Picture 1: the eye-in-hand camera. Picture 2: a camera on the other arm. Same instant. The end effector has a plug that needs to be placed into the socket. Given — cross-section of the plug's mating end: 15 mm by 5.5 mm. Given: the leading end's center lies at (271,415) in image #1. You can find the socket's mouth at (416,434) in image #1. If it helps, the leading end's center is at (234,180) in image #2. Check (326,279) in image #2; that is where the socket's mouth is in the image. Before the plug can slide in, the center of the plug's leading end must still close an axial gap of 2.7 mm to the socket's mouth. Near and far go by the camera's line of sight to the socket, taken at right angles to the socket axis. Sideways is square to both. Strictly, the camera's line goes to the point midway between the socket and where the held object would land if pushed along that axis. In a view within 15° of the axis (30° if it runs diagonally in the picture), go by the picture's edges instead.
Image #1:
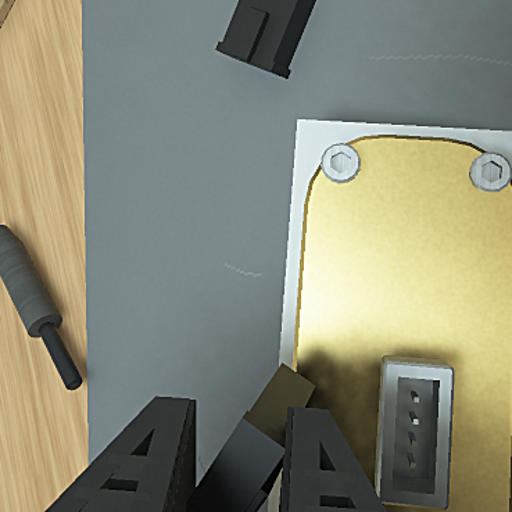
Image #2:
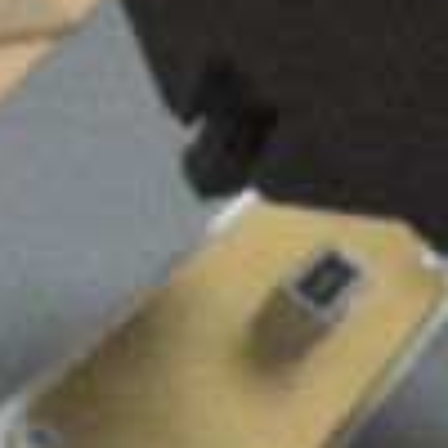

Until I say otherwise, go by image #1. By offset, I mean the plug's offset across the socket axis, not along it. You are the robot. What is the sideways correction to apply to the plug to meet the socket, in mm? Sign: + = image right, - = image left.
+20 mm
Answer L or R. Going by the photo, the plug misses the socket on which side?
L
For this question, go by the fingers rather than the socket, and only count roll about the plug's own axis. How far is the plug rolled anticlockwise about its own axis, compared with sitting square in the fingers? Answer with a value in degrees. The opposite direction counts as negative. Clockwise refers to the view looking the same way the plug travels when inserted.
-28
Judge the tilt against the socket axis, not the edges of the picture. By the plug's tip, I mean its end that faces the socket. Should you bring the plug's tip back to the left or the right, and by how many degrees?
The left, 8°
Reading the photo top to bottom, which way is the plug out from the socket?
Toward the top
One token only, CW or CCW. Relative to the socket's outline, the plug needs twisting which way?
CCW
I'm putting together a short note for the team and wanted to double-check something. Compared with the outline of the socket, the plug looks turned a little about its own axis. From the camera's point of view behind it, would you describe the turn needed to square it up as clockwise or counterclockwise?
Counterclockwise
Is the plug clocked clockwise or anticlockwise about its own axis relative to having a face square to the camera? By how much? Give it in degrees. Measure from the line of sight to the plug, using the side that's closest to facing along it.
3 degrees clockwise
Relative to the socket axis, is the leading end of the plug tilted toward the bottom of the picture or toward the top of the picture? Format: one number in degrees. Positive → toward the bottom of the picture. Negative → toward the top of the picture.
-14
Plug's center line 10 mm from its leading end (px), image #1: (251,448)
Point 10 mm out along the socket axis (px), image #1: (422,451)
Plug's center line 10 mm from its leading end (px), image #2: (251,134)
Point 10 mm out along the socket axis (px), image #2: (361,233)
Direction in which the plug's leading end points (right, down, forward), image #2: [-0.22, 0.56, 0.80]
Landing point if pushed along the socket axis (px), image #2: (226,192)
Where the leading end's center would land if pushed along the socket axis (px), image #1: (273,411)
